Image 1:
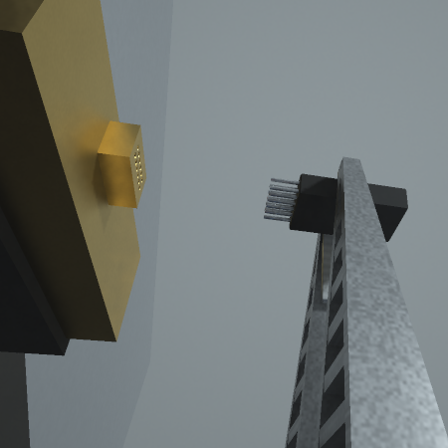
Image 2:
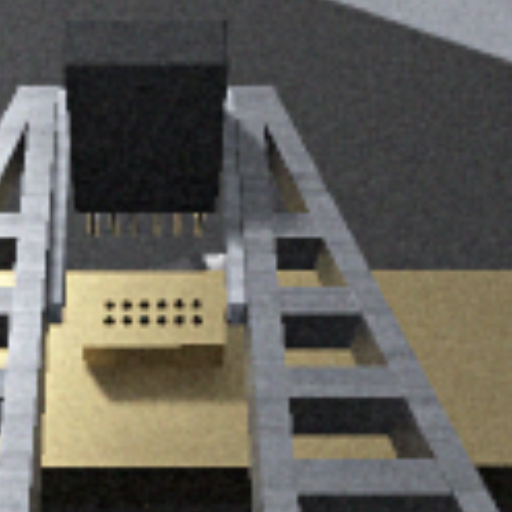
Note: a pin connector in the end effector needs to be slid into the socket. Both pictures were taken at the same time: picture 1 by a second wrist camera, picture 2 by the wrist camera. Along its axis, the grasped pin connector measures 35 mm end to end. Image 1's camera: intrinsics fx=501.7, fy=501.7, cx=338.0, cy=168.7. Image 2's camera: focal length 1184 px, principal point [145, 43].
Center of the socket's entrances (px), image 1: [138, 168]
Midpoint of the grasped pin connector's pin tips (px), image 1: [267, 198]
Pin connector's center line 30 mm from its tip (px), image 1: [381, 214]
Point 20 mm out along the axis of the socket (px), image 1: [220, 178]
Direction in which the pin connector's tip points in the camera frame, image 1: [-0.97, -0.15, -0.17]
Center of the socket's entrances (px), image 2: [153, 312]
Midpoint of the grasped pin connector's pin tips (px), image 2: [145, 223]
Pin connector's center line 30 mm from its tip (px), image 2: [145, 70]
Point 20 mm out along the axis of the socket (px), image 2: [151, 241]
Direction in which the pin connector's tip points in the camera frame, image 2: [0.00, 0.64, 0.76]
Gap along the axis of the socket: 32 mm
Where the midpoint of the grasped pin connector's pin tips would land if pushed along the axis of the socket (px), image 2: [149, 344]
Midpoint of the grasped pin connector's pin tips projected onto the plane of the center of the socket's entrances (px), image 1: [133, 182]
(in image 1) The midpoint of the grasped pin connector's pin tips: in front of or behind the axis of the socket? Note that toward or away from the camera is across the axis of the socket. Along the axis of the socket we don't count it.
In front
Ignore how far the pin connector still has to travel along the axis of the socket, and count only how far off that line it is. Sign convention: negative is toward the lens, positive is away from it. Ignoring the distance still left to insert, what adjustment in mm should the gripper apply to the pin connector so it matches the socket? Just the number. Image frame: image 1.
3
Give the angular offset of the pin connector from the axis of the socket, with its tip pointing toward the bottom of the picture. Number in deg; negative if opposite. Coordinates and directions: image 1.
-1
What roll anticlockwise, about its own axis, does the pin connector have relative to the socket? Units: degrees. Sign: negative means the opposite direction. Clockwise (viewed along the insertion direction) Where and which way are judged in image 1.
0
